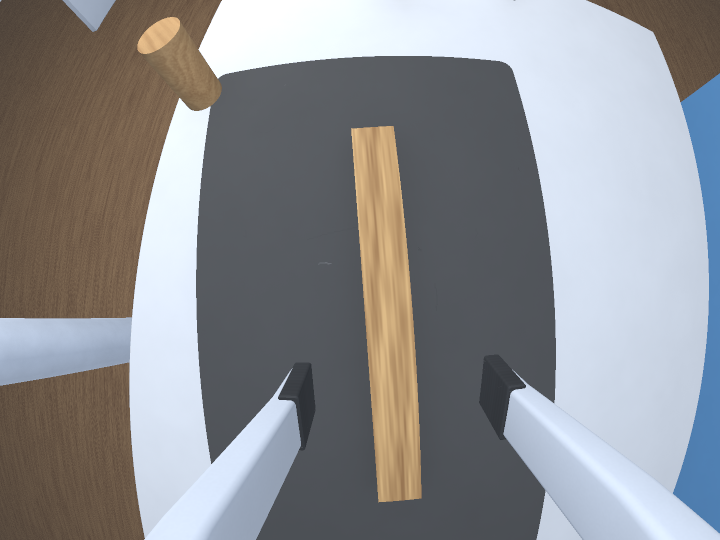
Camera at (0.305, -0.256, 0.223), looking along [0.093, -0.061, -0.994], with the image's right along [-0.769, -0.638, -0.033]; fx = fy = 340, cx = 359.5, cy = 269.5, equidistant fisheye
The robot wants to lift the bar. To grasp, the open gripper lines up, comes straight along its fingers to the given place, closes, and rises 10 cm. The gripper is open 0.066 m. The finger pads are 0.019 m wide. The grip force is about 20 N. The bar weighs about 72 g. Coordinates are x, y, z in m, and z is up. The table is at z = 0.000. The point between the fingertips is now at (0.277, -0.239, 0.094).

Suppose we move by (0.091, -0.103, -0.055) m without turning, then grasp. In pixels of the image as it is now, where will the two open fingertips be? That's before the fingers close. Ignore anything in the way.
(326, 130) and (433, 127)

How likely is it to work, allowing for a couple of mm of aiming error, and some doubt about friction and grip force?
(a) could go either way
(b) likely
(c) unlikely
c
